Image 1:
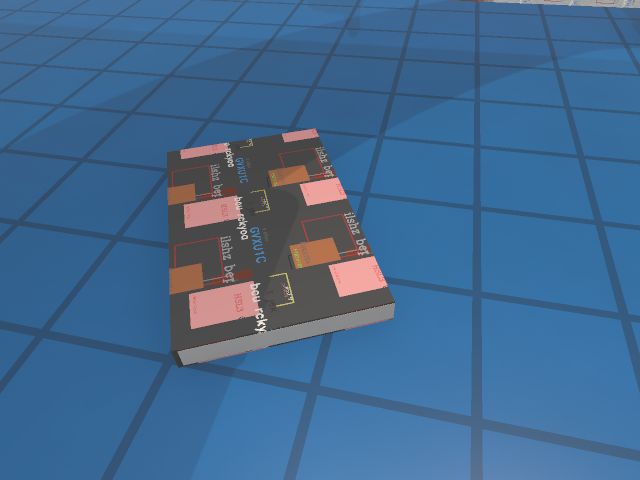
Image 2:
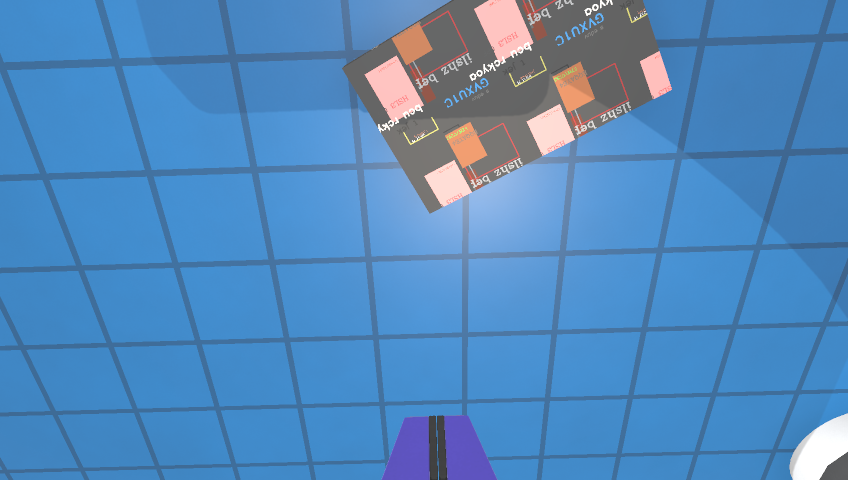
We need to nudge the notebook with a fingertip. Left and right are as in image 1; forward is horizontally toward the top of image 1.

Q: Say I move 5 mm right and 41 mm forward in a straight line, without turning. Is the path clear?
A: Yes
